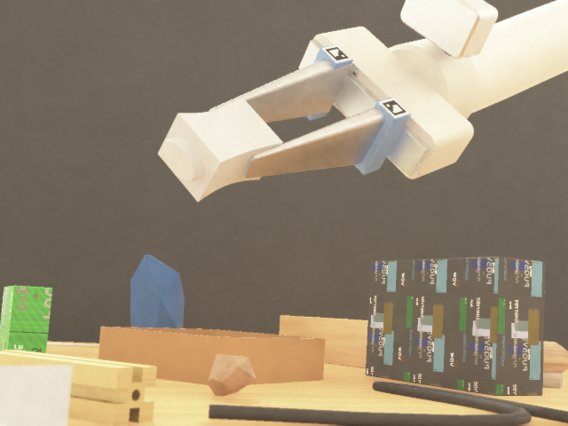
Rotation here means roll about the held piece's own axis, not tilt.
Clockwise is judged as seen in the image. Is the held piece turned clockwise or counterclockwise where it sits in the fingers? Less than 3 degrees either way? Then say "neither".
clockwise
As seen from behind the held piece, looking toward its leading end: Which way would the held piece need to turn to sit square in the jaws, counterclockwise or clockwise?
clockwise
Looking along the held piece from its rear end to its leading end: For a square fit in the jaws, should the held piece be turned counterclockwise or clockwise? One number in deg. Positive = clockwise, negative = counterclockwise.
5
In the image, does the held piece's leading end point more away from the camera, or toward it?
toward
